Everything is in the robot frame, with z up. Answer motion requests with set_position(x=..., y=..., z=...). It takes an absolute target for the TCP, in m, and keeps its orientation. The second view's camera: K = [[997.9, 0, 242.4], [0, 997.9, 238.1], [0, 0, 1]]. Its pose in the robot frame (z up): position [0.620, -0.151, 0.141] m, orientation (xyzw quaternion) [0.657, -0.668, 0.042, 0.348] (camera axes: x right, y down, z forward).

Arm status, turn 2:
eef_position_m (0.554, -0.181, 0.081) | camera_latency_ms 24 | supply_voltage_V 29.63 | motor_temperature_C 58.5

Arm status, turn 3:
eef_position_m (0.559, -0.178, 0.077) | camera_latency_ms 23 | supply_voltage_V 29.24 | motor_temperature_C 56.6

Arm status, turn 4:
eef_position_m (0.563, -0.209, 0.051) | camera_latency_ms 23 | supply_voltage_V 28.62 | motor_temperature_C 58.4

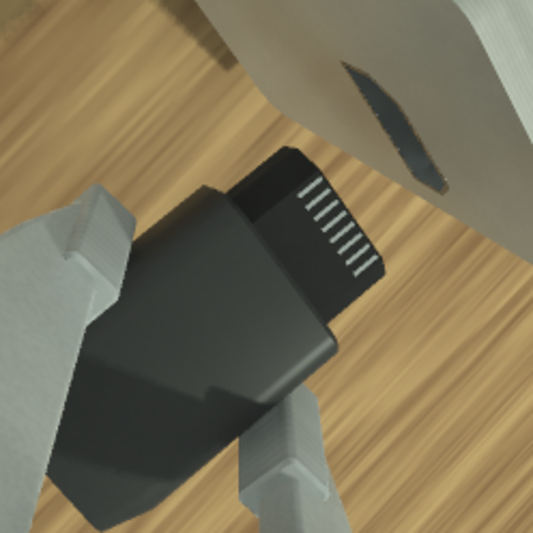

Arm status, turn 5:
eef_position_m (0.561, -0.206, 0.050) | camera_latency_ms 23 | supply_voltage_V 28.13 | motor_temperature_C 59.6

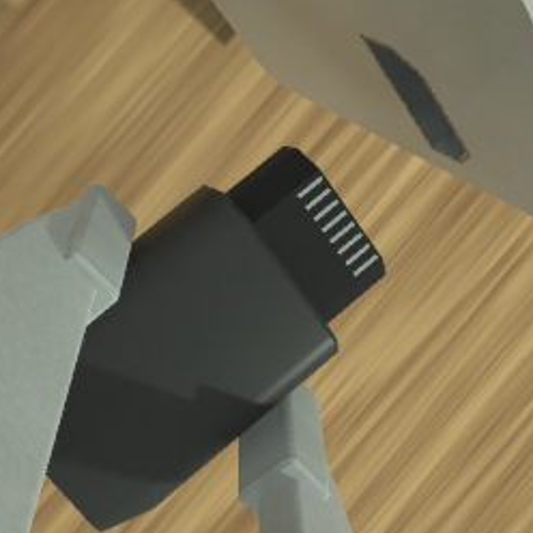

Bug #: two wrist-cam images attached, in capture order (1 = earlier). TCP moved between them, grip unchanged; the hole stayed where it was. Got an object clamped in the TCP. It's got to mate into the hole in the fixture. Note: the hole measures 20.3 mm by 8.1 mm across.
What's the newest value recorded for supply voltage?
28.13 V
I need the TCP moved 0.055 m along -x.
set_position(x=0.506, y=-0.206, z=0.050)
